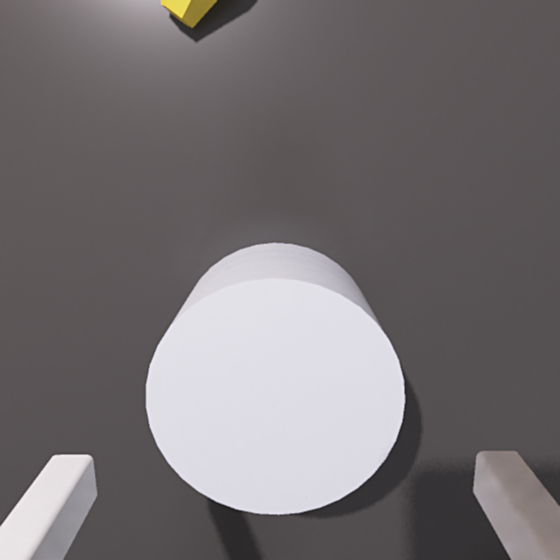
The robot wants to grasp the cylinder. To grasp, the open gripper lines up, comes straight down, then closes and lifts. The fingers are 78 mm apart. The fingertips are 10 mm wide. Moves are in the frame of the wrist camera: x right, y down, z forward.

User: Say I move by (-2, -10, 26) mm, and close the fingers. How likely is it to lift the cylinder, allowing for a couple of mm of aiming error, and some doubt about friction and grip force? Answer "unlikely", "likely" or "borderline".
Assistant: borderline
